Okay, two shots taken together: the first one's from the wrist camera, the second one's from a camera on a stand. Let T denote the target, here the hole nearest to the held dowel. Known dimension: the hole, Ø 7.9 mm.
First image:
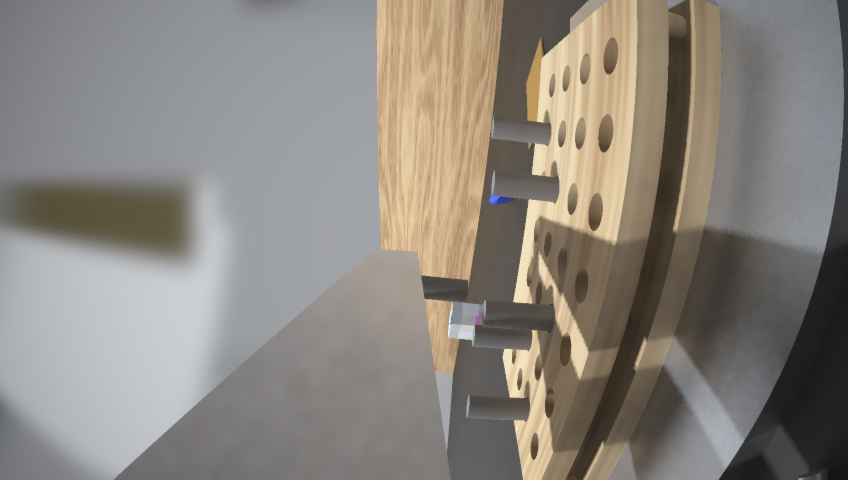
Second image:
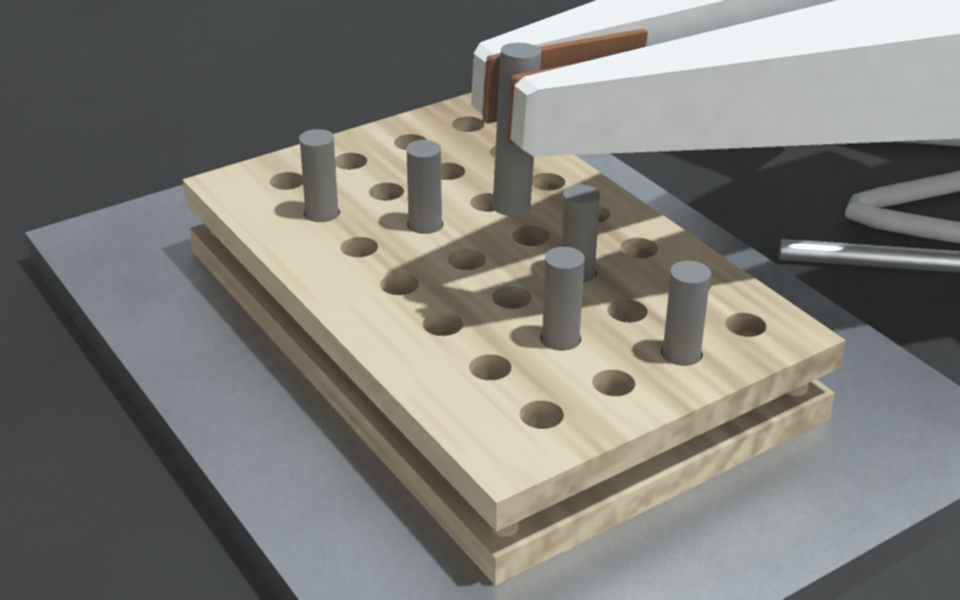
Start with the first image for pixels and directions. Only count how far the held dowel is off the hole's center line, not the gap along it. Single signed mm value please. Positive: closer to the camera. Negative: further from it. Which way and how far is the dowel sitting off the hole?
-2.5
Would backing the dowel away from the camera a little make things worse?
Yes
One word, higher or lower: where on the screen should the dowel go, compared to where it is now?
higher
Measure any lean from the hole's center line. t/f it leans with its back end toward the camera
true
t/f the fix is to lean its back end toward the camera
false
